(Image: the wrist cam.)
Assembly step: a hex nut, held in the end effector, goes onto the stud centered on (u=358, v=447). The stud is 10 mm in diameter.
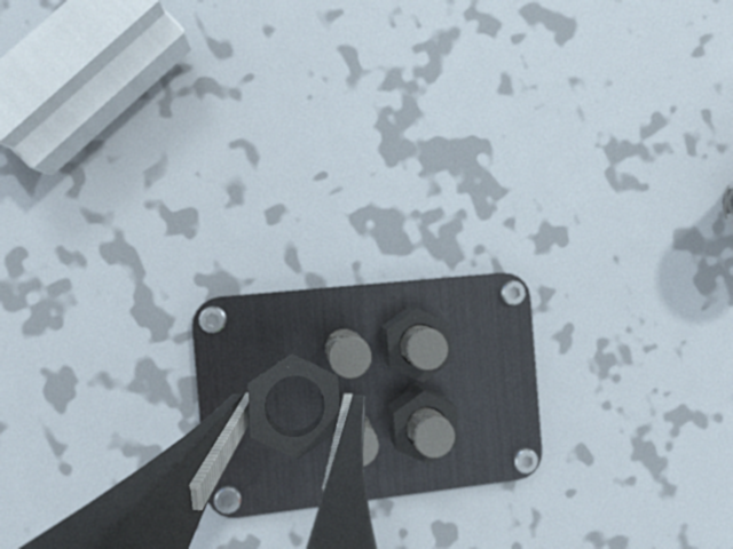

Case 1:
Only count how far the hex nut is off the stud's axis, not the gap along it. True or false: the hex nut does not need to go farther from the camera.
False
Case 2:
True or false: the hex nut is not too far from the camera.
True
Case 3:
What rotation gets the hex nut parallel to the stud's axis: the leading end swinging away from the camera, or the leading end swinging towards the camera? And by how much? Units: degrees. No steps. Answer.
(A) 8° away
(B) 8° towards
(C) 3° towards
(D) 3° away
B
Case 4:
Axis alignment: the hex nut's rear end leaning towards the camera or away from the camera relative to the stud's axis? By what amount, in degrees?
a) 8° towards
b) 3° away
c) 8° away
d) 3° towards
a
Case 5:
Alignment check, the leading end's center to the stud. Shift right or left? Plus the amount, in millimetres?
Right, 10.6 mm
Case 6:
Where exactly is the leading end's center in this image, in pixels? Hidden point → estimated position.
x=294, y=401
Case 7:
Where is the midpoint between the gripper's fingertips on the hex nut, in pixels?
x=299, y=402
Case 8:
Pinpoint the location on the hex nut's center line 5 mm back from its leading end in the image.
x=294, y=404
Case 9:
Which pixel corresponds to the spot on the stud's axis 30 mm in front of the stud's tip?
x=378, y=501
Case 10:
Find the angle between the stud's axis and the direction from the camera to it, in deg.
19°
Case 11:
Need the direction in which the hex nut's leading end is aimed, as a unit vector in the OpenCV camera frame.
[-0.12, 0.14, 0.98]
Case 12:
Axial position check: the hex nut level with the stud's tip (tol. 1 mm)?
No
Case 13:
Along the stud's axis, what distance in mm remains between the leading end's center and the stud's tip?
18.2 mm
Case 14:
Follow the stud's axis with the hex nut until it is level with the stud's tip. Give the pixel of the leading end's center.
x=294, y=382
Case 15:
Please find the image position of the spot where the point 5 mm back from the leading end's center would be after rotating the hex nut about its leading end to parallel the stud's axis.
x=294, y=408
